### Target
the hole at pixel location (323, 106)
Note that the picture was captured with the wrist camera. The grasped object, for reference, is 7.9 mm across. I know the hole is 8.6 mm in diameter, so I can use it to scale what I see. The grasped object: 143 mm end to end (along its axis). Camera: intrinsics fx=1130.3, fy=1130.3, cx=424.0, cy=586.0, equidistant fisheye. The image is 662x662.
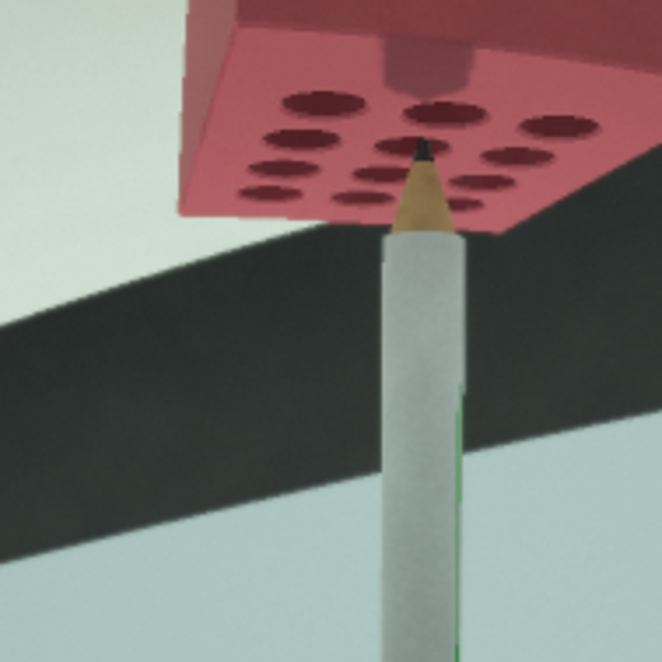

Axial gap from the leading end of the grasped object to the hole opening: 4 mm
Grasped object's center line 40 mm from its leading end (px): [421, 541]
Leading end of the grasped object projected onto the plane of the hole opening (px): [424, 106]
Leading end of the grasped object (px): [423, 139]
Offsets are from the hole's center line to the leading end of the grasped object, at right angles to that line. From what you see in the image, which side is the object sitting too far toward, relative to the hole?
The right
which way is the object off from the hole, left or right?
right
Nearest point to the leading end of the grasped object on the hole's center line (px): [323, 139]
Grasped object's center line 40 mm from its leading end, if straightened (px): [421, 541]
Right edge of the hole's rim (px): [367, 106]
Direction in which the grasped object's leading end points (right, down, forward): [0.01, -1.00, -0.10]
